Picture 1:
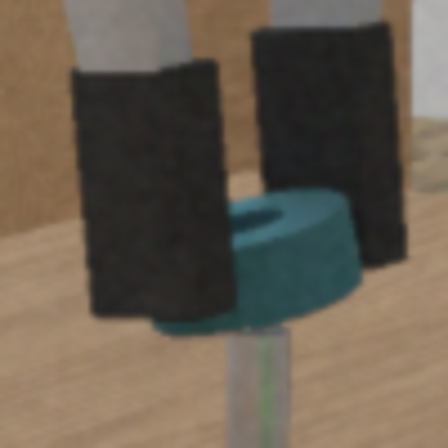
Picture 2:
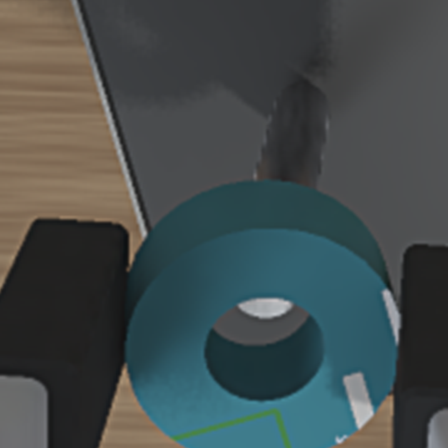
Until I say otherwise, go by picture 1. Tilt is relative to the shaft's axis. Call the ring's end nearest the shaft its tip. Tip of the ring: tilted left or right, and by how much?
Right by 13.1°
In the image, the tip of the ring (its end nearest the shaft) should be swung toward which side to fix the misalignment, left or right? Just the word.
left
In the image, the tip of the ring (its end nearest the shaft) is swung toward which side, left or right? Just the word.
right
